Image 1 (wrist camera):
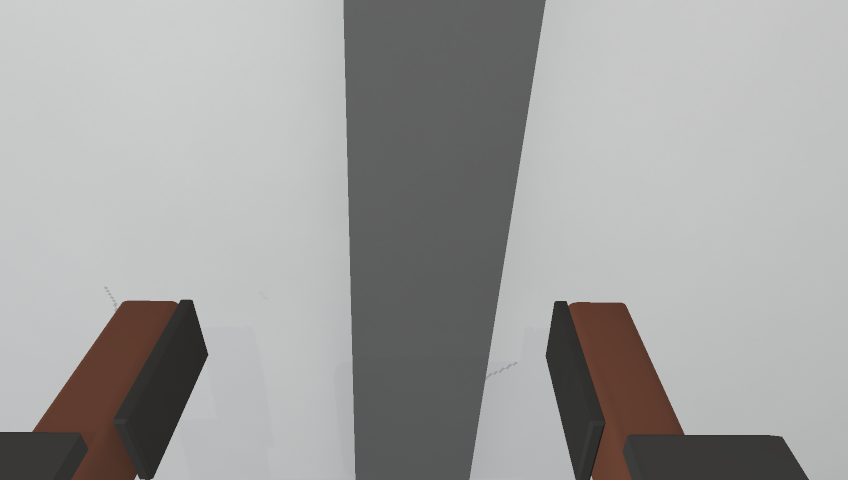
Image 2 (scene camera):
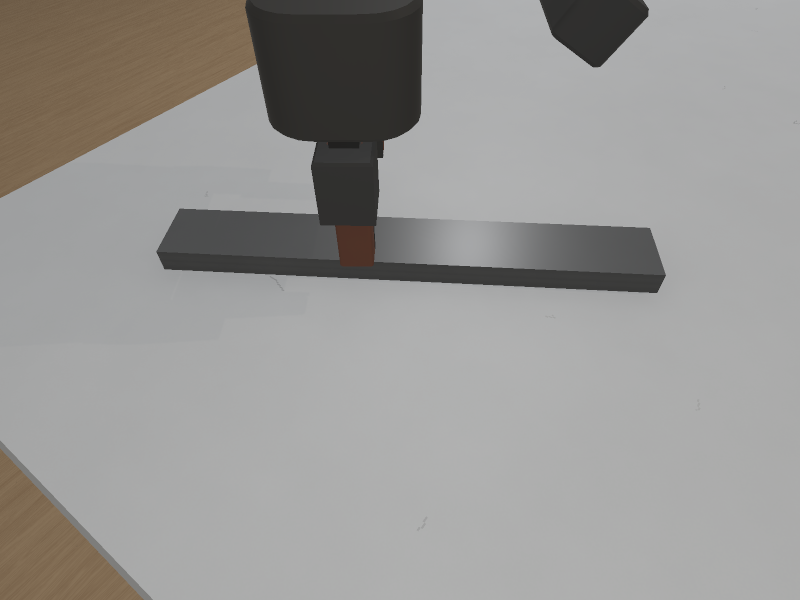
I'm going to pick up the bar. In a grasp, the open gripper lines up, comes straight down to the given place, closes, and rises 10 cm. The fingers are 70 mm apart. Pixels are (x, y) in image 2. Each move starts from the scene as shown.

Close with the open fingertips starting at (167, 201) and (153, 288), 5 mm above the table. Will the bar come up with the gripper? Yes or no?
No

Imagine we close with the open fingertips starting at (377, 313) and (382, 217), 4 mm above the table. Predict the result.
It's held firmly, and lifts cleanly.

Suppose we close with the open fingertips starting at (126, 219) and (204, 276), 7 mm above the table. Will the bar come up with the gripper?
No.

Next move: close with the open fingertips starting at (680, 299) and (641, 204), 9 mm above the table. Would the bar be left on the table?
No

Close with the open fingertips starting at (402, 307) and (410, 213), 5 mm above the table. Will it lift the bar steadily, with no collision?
Yes

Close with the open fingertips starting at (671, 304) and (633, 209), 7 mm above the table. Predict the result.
It's held firmly, and lifts cleanly.

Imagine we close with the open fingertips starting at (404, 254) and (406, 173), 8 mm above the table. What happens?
A finger hits the bar on the way in.

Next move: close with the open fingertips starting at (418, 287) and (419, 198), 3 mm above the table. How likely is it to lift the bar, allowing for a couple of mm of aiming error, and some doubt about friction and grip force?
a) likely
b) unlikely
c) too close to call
a

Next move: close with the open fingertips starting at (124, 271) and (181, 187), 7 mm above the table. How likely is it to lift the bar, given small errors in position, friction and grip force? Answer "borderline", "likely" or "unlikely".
unlikely

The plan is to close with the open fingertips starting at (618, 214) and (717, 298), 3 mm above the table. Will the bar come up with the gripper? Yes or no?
No

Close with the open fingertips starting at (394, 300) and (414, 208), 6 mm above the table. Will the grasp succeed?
Yes
